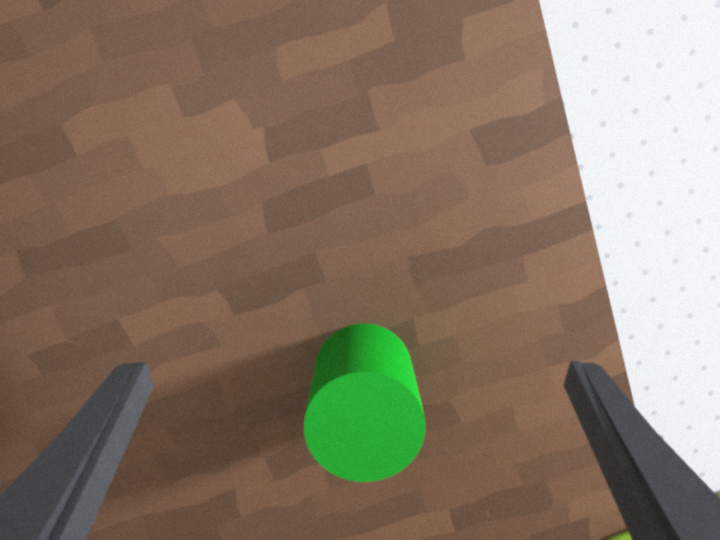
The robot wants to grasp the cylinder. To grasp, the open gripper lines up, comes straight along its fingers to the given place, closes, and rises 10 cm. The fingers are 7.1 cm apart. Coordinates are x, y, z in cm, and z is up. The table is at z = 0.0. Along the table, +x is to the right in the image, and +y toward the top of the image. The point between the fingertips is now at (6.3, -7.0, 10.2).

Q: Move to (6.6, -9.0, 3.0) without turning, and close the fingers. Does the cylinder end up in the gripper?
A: No.
